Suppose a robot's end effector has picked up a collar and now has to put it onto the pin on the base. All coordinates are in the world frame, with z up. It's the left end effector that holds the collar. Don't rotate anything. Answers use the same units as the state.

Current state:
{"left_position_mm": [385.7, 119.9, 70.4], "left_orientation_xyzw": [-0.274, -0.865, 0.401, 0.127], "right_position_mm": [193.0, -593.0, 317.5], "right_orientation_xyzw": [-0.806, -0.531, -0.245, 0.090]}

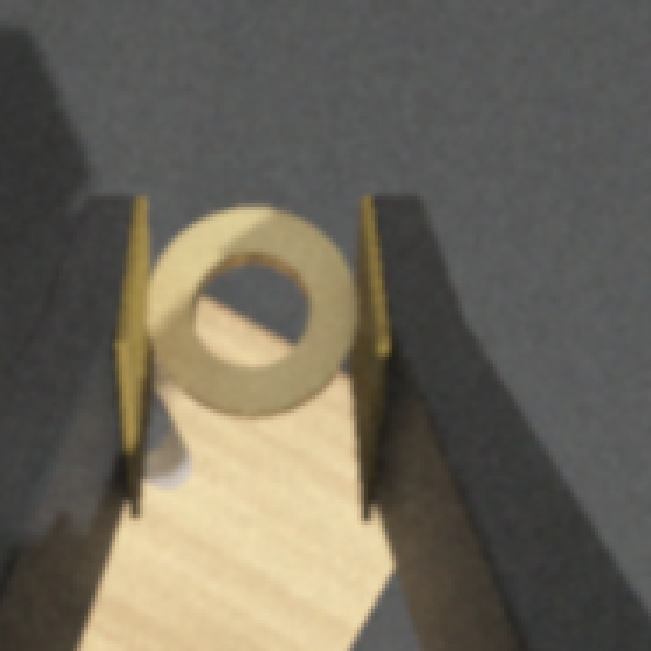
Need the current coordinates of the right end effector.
[193.0, -593.0, 317.5]

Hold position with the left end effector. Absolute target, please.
[385.7, 119.9, 70.4]
